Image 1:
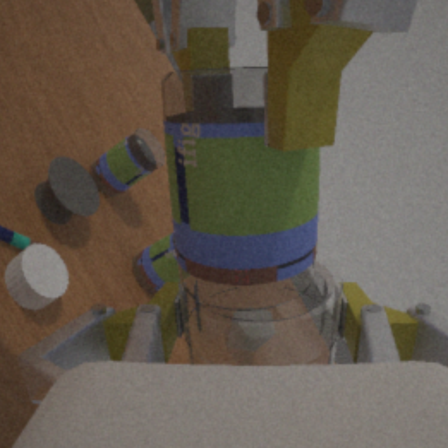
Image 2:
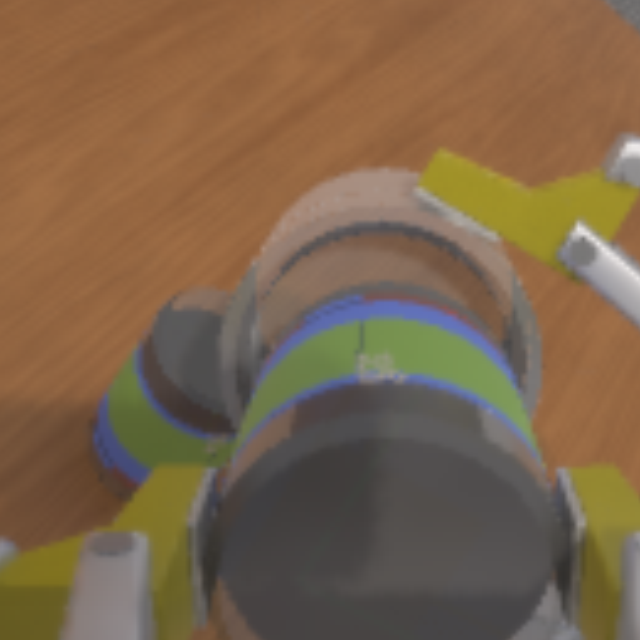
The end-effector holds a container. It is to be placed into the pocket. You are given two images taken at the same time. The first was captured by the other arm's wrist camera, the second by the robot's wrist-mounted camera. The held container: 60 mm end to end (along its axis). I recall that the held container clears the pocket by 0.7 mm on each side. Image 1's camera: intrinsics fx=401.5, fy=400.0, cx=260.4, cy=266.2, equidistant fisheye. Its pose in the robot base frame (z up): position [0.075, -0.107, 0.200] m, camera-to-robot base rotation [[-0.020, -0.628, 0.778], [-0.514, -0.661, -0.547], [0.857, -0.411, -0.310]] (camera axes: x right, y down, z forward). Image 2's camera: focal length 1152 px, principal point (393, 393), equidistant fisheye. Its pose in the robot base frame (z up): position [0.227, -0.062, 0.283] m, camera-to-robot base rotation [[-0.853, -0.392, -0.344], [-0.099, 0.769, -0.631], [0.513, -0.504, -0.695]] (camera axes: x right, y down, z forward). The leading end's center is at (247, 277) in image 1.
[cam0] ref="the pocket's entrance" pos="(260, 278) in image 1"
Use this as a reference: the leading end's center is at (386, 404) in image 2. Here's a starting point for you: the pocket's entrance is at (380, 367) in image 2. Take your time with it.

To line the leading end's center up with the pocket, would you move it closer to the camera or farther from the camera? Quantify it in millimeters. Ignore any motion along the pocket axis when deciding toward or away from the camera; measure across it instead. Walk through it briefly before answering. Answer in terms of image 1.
Image 1: leading end at (247, 277), pocket at (260, 278)
Image 2: leading end at (386, 404), pocket at (380, 367)
Let g be the gap along the axis, d the offset away from image 1's camera, and s the offset to the right in image 1
s ≈ -4.0 mm
In image 1 it looks 0.5 mm out along the axis: 0.88 g + 0.48 d + 0.01 s = 0.5
In image 2 it looks 1.3 mm across the axis (right is positive): -0.9 d + 0.45 s = 1.3
Solving: g = 2.5 mm, d = -3.4 mm
So: Farther, 3.4 mm
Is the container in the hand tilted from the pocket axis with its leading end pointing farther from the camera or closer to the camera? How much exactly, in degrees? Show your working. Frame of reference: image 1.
If it were straight, the container would be seen about 62° from end-on
It's seen about 61° from end-on
Its rear end leans 62 - 61 = 1° closer to the camera, so its leading end points farther from the camera
So: Farther, 1°
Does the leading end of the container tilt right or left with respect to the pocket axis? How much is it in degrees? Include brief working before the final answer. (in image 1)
Leading end at (247, 277)
50 mm back along its center line: (241, 105)
If it were straight, that would be at (245, 104)
The difference has a component of 3.5 px left
At about 3.93 px/mm, that's 3.5 / 3.93 = 0.9 mm
Its rear end leans asin(0.9 / 50) = 1° that way, so its leading end points right
So: Right, 1°
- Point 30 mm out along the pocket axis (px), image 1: (260, 184)
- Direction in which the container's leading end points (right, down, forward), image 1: [0.02, 0.88, 0.47]
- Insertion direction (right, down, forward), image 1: [0.00, 0.89, 0.45]
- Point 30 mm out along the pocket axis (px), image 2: (376, 433)
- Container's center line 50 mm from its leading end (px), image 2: (386, 553)
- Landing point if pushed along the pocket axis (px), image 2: (386, 399)
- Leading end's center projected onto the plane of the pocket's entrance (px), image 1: (247, 284)
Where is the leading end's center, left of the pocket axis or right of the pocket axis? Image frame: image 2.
Right
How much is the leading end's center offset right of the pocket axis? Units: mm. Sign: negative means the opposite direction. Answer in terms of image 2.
1.2
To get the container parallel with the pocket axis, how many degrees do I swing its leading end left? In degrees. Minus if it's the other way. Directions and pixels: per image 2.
-1
